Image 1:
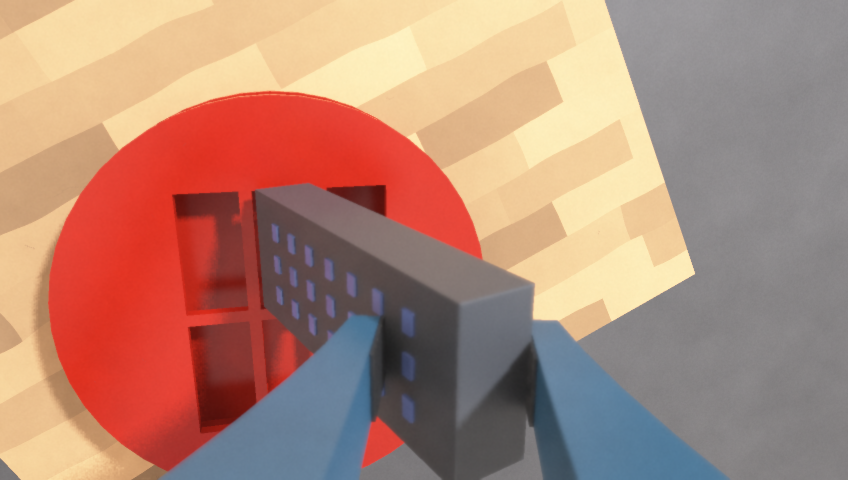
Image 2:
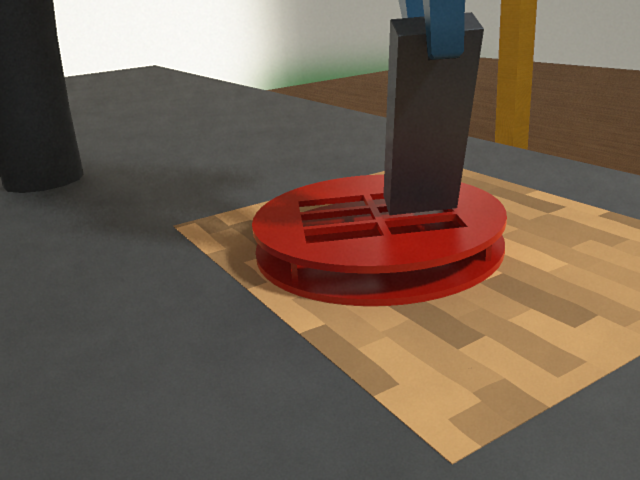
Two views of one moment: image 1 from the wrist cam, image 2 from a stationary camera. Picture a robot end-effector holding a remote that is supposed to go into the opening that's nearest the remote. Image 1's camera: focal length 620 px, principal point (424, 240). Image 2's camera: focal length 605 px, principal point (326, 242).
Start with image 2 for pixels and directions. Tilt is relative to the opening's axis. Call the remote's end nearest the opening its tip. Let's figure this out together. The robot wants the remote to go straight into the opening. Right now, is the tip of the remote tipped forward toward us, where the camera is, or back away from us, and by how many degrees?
Back away from us, 20 degrees.
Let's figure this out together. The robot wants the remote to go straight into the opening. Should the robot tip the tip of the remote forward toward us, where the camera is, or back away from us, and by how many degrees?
Forward toward us, 20 degrees.
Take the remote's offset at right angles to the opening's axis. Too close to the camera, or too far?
Too far.
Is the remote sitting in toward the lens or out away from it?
out
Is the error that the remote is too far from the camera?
Yes
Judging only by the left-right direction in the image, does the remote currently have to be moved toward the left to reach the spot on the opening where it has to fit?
Yes
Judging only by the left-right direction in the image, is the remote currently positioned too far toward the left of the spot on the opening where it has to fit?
No
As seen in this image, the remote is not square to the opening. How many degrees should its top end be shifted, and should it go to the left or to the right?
4 degrees, to the left
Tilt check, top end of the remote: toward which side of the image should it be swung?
Left
